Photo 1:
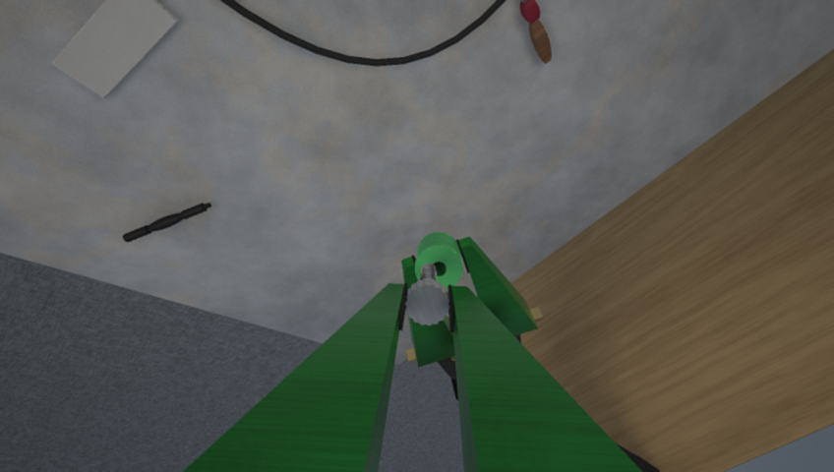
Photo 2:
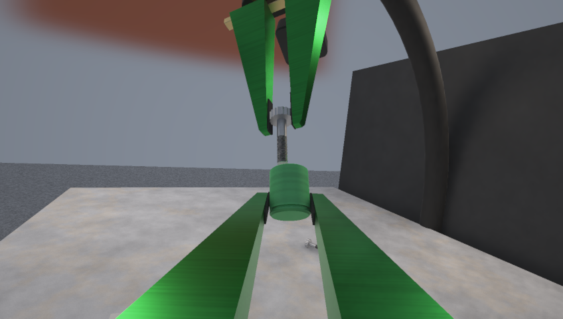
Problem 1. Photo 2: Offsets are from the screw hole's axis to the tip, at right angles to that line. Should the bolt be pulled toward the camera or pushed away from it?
pulled
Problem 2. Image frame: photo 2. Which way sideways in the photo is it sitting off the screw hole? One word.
left
